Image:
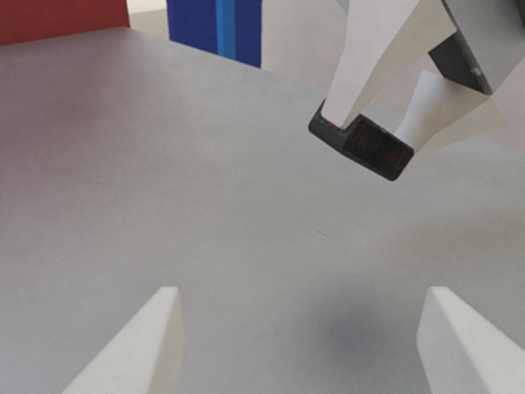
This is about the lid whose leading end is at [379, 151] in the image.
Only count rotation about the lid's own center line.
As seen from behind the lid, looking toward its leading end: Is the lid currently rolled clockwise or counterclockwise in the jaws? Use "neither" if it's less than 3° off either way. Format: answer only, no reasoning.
clockwise

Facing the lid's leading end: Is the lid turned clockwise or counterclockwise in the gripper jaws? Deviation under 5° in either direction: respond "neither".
counterclockwise

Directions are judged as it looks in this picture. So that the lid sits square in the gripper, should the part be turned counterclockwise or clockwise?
clockwise

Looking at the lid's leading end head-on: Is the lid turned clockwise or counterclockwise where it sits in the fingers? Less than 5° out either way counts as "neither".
counterclockwise
